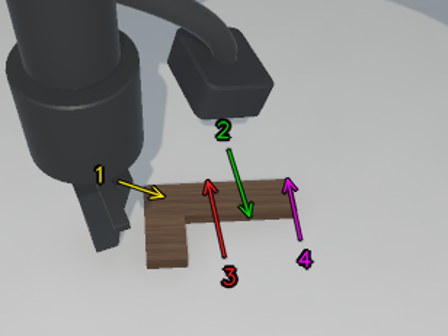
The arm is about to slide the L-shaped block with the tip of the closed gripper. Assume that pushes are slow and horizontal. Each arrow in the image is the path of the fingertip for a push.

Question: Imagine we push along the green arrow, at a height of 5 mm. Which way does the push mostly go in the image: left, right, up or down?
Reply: down

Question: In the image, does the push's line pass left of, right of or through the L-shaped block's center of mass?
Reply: Right of it

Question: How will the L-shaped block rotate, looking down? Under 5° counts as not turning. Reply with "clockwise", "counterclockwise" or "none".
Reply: clockwise
